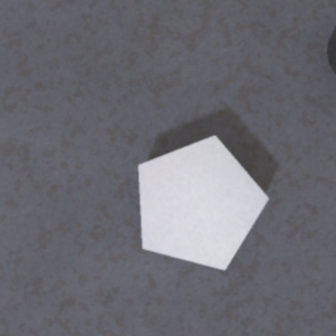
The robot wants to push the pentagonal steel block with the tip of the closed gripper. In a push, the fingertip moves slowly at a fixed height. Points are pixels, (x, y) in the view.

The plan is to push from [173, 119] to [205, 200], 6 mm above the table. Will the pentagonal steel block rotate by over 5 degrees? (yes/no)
yes
